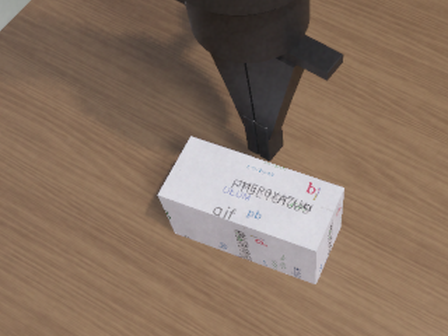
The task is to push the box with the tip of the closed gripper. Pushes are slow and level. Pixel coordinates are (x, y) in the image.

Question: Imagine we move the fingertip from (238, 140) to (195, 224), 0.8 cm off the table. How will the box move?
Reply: It slides, and turns counterclockwise by about 40° (seen from above).
